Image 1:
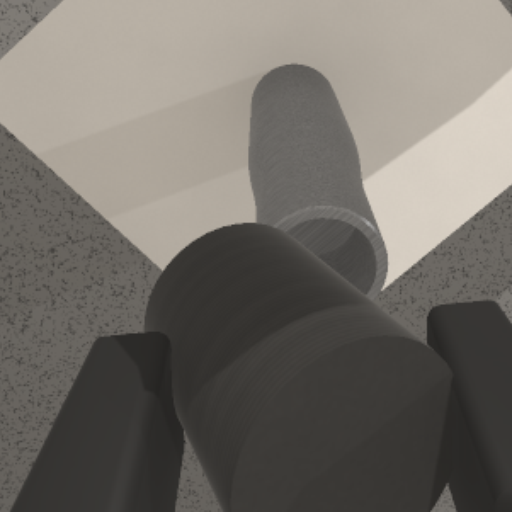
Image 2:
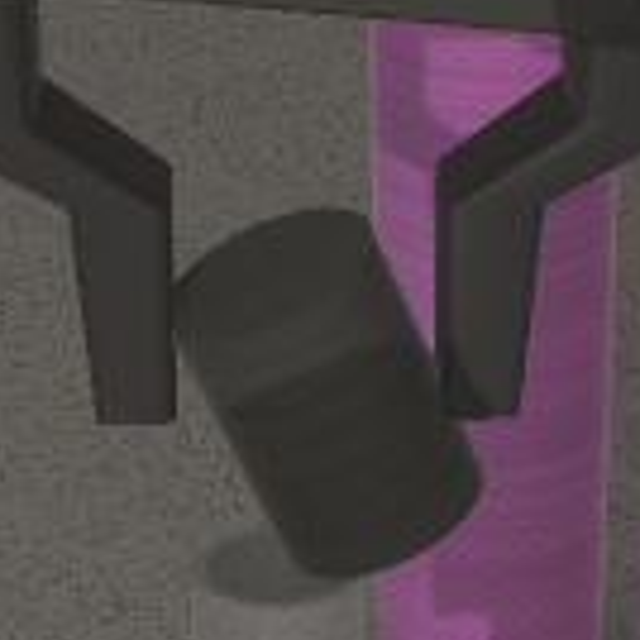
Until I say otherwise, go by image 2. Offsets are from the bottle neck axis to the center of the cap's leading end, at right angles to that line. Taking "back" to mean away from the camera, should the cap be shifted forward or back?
forward

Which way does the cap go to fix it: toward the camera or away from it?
Toward the camera, 1.9 mm.

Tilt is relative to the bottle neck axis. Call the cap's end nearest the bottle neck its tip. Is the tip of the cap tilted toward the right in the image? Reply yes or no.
yes

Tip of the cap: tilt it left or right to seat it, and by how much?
Left by 22.2°

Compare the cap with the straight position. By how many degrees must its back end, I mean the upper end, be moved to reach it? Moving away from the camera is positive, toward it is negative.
+3.7°

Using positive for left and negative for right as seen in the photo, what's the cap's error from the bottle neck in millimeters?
-11.6 mm

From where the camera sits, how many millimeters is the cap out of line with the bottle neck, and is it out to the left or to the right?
11.6 mm, to the right

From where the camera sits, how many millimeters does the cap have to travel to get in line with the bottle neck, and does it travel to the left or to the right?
11.6 mm, to the left
